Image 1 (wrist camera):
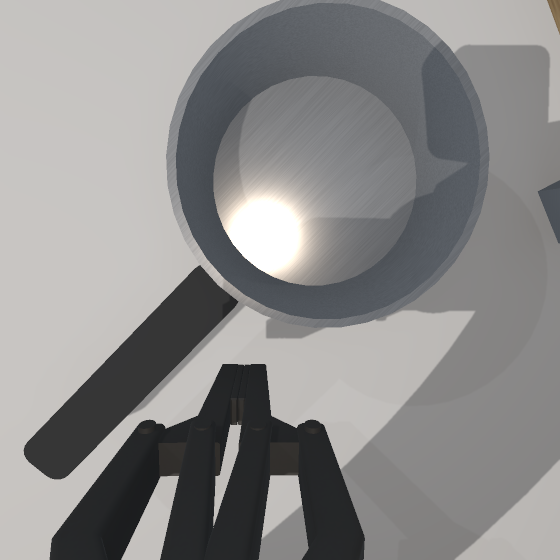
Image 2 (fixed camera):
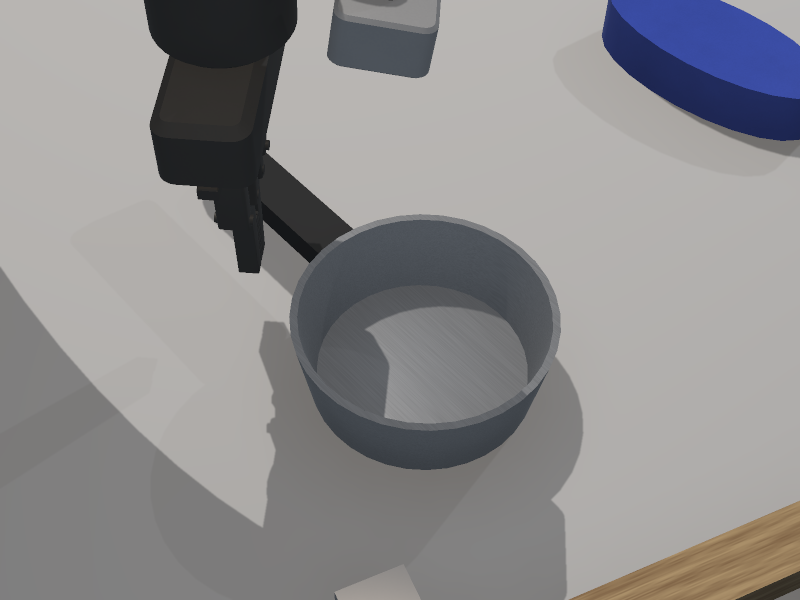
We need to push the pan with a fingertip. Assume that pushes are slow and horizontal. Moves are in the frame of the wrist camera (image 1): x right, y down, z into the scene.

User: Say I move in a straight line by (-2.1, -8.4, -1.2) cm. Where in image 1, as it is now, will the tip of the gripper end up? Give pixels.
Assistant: (186, 166)

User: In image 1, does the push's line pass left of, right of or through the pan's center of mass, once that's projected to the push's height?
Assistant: Left of it

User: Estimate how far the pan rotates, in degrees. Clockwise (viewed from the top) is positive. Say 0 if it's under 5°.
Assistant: 40
